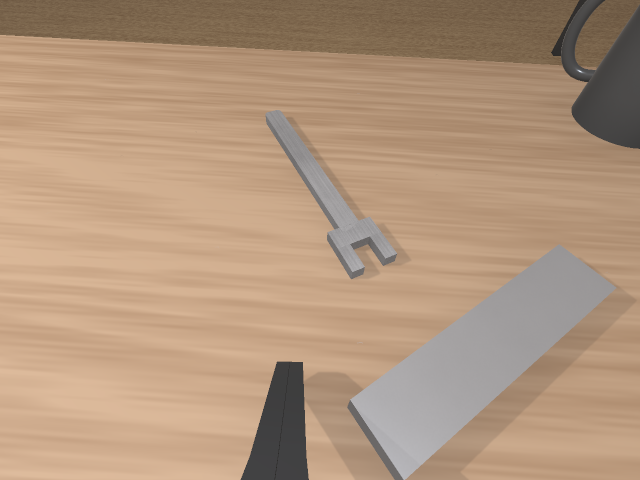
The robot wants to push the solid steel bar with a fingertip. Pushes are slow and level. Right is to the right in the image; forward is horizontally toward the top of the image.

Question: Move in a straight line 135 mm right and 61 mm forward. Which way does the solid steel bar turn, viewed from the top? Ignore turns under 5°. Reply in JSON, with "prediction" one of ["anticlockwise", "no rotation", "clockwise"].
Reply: {"prediction": "no rotation"}

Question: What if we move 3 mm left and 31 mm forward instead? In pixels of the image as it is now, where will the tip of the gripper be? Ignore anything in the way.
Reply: [288, 308]

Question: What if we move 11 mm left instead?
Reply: [266, 370]

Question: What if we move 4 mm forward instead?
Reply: [290, 361]

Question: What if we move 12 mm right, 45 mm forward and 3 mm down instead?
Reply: [316, 289]
